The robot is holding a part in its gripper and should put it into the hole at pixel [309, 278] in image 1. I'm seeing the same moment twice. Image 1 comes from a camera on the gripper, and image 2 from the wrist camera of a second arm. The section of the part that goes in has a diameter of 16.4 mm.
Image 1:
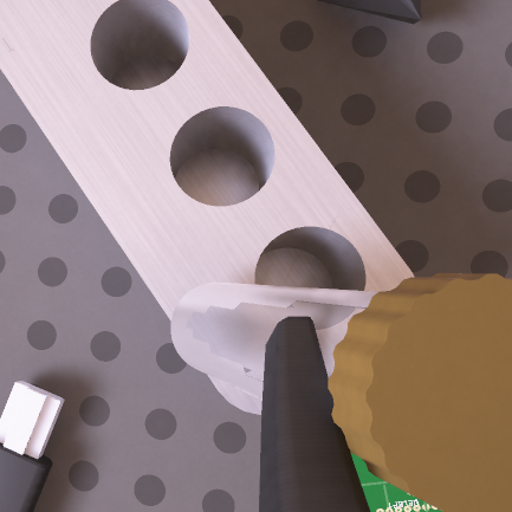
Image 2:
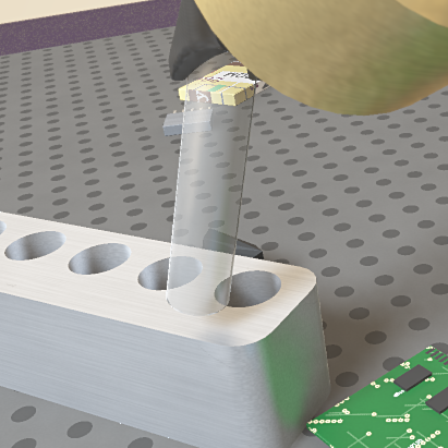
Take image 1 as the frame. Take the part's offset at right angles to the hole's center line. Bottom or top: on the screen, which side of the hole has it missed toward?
bottom
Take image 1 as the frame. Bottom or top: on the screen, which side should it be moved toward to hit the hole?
top
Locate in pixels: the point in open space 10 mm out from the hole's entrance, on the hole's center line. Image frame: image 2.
x=242, y=258
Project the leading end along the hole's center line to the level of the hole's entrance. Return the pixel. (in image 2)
x=202, y=325
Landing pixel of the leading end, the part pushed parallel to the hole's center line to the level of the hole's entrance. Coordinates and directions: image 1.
x=213, y=328
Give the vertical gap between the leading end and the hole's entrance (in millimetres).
8
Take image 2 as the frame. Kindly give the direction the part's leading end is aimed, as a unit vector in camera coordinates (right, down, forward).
[-0.17, 0.93, 0.33]
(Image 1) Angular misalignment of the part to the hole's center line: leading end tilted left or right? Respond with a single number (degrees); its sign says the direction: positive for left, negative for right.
14
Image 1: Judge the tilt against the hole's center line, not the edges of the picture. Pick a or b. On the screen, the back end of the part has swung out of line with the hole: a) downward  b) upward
a
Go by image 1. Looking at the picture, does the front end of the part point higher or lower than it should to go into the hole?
higher
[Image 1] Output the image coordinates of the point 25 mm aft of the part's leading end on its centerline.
x=261, y=339
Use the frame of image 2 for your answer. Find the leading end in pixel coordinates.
x=197, y=300
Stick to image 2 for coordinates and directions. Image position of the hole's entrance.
x=247, y=288
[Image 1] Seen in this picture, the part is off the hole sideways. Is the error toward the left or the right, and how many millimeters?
Toward the left, 17 mm
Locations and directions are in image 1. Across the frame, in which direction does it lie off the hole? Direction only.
left
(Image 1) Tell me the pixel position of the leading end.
x=214, y=327
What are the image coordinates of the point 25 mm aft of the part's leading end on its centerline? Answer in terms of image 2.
x=207, y=216
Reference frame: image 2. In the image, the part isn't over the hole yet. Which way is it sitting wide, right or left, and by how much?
Left, 14 mm
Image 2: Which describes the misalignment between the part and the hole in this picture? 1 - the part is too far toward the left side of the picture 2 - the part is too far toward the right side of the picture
1
